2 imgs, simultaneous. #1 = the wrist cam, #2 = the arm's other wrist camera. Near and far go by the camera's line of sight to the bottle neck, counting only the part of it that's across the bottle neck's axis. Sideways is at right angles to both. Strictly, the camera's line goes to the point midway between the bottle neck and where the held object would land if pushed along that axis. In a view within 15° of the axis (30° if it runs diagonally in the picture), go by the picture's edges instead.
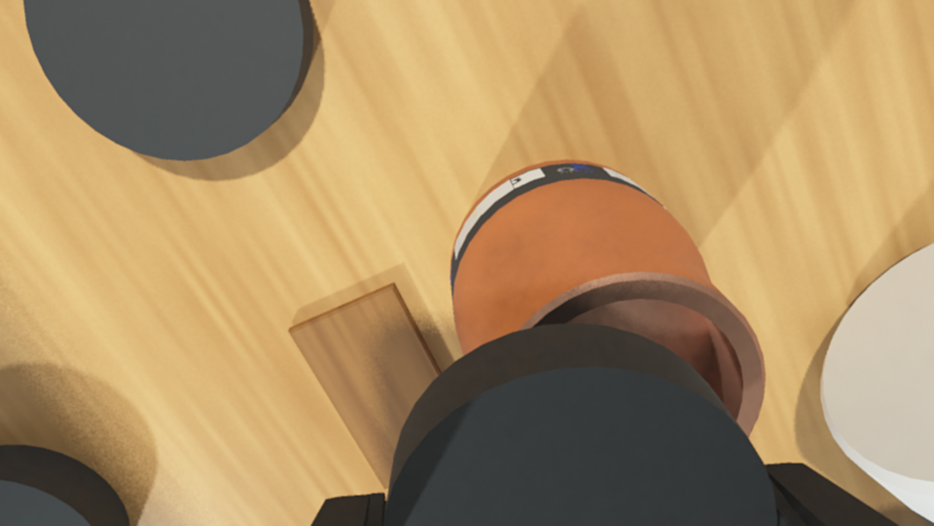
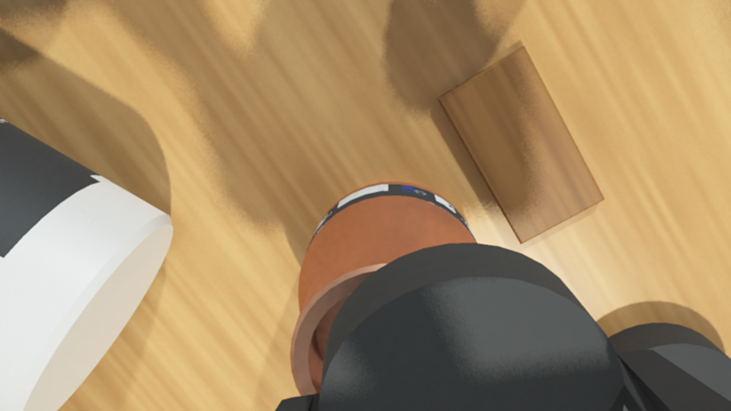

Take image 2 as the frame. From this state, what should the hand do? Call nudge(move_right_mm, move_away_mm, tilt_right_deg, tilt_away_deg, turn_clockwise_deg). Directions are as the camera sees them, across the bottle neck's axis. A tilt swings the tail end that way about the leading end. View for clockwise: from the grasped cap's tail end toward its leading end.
nudge(-12.3, 5.4, -3, -4, 0)
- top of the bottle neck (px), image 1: (629, 404)
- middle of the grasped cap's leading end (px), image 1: (563, 481)
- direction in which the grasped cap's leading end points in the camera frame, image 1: [-0.01, -0.30, 0.95]
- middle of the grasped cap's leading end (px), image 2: (456, 365)
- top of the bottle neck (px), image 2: (394, 363)
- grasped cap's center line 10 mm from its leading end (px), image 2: (467, 400)
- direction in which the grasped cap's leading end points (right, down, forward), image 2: [-0.01, -0.32, 0.95]
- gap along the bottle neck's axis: 11.2 mm
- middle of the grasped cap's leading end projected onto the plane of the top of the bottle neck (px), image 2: (450, 335)
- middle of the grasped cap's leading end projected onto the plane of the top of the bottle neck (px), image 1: (550, 435)
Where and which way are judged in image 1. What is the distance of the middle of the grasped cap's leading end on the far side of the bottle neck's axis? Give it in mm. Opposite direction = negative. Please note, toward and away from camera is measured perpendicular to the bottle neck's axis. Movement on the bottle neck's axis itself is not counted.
0.3
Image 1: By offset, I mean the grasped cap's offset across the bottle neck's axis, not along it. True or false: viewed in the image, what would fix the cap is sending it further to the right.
True
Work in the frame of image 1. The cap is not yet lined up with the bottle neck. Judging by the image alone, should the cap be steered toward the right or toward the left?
Toward the right
